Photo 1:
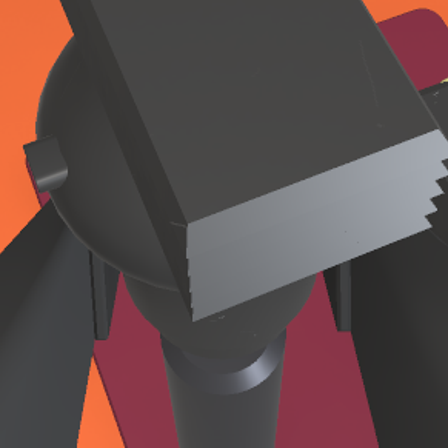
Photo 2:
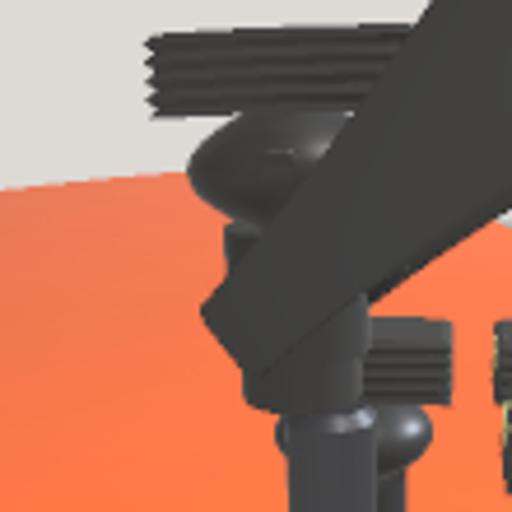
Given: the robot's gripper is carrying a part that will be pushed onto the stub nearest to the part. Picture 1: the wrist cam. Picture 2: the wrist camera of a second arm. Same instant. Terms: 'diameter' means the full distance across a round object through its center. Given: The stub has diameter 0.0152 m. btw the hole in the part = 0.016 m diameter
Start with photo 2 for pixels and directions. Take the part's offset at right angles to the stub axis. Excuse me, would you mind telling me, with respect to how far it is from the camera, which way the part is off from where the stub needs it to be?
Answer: Too far from the camera
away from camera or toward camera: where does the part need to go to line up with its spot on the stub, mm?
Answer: toward camera, 2.3 mm
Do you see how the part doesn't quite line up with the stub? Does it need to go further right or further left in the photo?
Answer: It needs to go further right.
